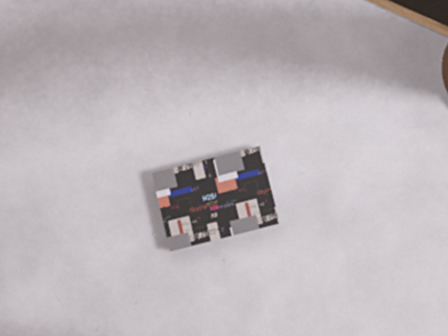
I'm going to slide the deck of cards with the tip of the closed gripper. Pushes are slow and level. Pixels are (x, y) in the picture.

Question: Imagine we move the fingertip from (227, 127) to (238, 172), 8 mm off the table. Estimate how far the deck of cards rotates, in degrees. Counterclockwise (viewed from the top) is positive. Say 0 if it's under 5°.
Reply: -14
